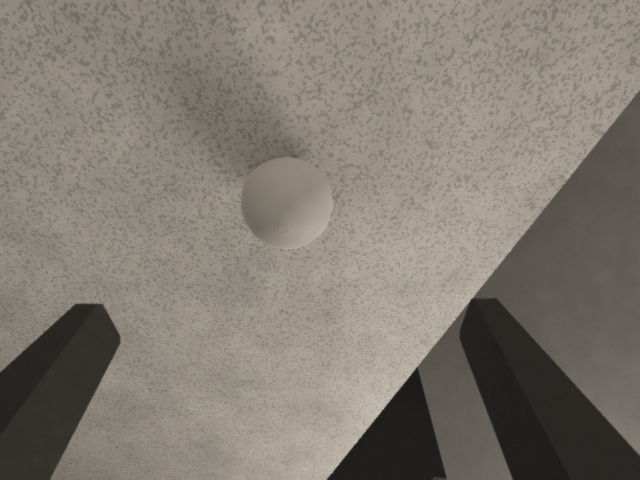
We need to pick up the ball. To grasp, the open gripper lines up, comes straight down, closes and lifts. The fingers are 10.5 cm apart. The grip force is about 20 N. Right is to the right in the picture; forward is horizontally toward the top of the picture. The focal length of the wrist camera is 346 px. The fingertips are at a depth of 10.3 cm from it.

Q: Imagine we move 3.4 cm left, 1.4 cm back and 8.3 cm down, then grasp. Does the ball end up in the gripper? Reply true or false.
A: true

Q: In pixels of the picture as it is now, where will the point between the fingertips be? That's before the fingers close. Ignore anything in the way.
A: (234, 211)

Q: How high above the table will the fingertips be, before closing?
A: 2.6 cm
